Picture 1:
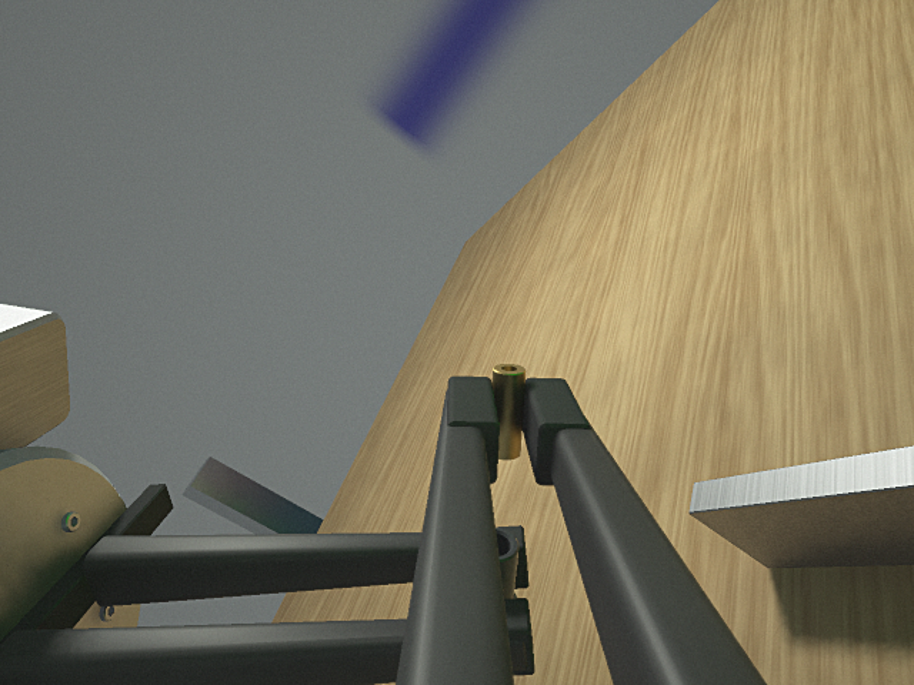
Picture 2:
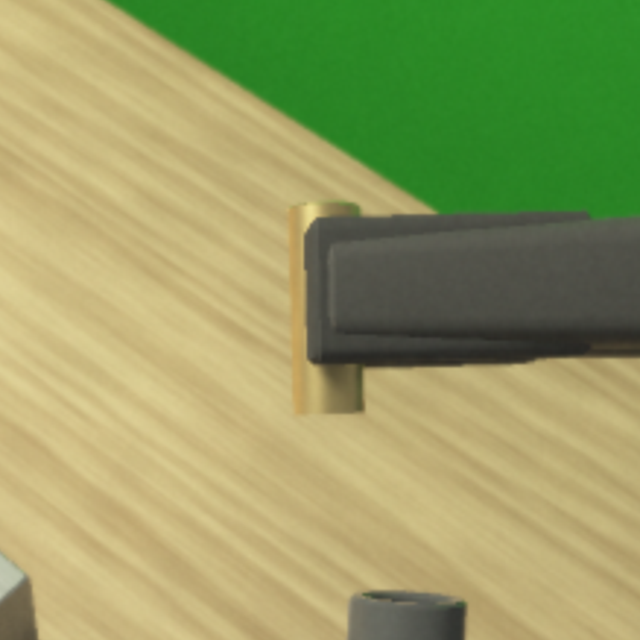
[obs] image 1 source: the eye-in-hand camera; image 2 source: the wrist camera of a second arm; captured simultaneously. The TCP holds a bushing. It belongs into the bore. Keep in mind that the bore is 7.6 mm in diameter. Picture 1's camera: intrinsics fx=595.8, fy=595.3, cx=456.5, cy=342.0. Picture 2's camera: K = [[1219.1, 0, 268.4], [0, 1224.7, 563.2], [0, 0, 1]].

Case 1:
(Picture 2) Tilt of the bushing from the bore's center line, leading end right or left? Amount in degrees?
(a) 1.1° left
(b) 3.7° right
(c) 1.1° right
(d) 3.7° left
b
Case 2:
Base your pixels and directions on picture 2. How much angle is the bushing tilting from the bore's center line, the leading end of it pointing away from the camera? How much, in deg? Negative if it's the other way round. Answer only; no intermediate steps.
+2.4
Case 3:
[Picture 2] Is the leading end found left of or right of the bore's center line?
left
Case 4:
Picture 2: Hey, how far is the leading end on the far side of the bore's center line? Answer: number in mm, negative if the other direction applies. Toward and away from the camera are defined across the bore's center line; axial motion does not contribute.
+0.6
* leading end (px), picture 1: [504, 452]
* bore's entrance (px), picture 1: [492, 542]
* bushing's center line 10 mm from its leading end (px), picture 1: [507, 408]
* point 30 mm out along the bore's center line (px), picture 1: [505, 414]
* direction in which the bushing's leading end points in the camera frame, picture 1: [-0.03, 0.96, 0.29]
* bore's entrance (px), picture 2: [407, 596]
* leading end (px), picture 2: [329, 413]
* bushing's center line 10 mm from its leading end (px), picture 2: [326, 305]
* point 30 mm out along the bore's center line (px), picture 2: [423, 271]
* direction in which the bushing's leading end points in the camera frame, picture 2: [0.03, 0.99, 0.13]
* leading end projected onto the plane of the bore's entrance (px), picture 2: [321, 592]
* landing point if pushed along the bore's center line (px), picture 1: [498, 518]
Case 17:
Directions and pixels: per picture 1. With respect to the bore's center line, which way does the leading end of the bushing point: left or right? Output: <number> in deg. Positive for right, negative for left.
+2.4
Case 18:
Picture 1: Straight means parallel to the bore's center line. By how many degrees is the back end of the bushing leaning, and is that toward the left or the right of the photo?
2.4°, toward the left.
